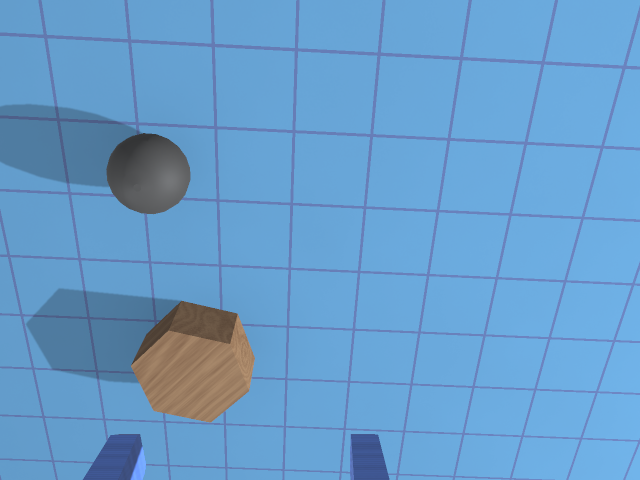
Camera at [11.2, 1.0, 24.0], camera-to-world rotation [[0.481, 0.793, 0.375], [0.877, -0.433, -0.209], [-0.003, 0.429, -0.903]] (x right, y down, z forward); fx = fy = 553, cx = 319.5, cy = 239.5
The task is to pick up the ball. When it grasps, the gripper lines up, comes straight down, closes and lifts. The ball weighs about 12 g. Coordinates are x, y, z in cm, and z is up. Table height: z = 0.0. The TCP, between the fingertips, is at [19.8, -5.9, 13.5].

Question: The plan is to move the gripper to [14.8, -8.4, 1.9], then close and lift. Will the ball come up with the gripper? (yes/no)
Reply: yes
